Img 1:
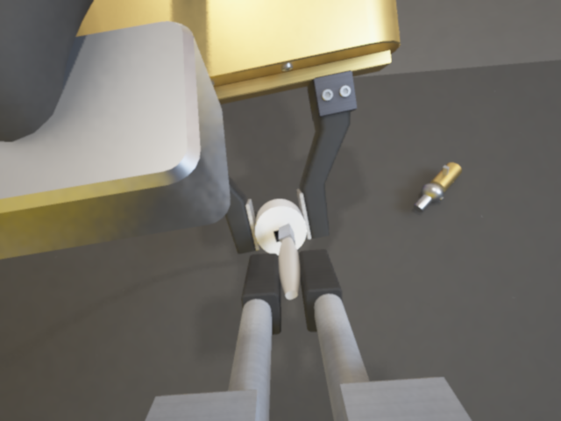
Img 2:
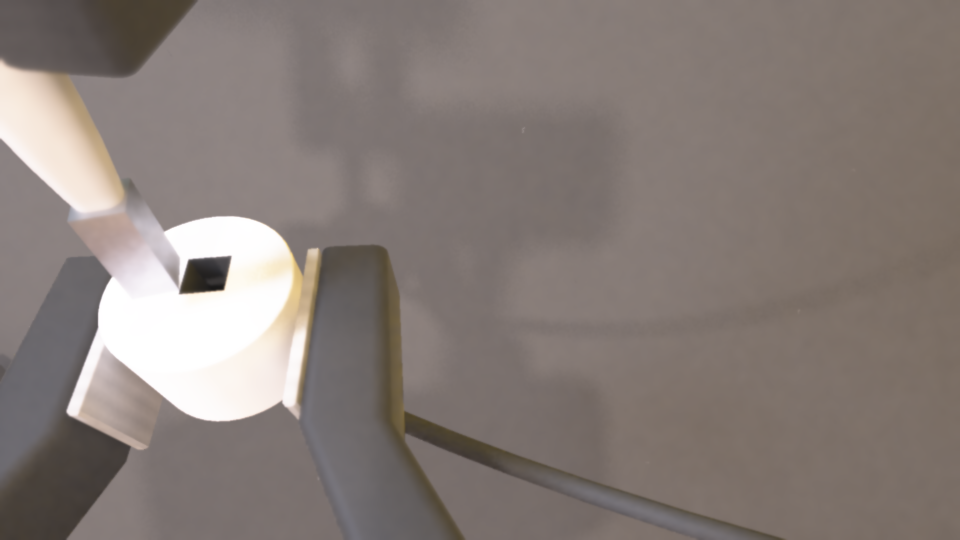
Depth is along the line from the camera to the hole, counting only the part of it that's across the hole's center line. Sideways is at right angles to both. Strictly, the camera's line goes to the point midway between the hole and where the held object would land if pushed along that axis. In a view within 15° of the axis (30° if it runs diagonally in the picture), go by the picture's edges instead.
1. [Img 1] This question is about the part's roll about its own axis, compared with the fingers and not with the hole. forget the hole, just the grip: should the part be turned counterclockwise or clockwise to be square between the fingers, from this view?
clockwise
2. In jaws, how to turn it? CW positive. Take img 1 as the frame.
+21°
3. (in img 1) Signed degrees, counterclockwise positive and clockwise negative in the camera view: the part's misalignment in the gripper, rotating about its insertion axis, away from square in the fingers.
21°
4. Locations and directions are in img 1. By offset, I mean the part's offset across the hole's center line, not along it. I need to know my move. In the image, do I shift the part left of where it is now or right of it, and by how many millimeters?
Left of it, 3.2 mm
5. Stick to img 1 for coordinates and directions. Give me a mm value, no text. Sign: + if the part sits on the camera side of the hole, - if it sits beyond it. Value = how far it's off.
3.8
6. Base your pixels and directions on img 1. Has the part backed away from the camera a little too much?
No
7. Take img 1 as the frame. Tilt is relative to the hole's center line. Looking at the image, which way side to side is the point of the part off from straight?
Right
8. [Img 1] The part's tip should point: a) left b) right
a
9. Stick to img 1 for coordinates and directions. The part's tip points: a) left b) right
b
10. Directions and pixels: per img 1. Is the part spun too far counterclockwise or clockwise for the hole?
Counterclockwise
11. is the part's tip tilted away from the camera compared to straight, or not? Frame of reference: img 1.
no
